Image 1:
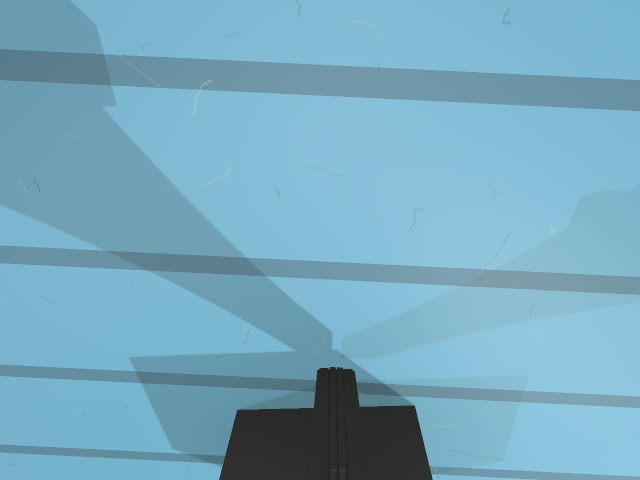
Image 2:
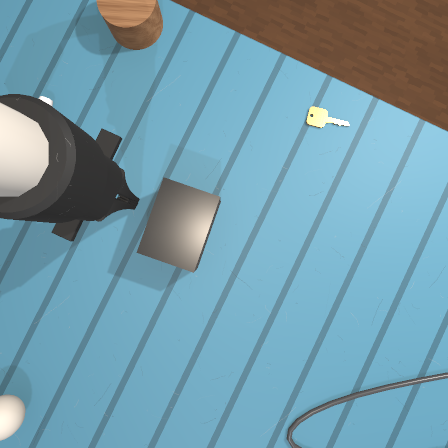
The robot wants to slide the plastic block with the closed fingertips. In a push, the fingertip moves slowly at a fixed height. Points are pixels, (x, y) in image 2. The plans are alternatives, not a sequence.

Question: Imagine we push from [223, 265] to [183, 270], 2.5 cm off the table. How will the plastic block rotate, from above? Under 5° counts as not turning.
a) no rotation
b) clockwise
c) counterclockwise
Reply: b

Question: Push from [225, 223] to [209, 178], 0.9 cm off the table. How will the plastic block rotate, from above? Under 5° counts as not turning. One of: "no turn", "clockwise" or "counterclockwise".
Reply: counterclockwise

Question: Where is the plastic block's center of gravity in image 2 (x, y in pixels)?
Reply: [181, 225]

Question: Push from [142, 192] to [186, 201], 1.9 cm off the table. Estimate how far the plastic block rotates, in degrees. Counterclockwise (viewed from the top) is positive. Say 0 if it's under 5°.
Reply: -30

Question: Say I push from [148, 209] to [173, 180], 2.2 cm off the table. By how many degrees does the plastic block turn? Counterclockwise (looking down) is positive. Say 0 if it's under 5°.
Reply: -12

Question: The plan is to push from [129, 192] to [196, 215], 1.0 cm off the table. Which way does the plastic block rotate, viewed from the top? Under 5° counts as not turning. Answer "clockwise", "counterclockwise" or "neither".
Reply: clockwise

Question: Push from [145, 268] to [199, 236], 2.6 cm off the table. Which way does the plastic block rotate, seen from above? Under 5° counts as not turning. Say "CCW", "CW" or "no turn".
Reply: CCW

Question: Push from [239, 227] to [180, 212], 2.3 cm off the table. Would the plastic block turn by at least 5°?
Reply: Yes

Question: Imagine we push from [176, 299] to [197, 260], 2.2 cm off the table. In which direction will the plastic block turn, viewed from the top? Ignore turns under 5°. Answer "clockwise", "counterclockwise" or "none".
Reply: counterclockwise

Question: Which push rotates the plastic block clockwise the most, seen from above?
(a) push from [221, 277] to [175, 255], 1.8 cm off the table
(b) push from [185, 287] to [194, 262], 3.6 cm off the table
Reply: (a)
